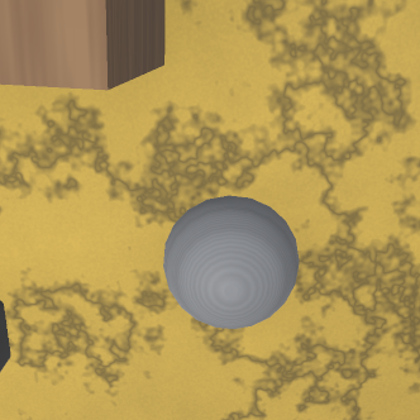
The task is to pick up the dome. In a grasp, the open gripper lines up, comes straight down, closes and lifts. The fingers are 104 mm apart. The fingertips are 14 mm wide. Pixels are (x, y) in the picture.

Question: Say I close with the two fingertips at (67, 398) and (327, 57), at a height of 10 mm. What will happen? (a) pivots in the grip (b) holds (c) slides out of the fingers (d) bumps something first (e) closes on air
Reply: c
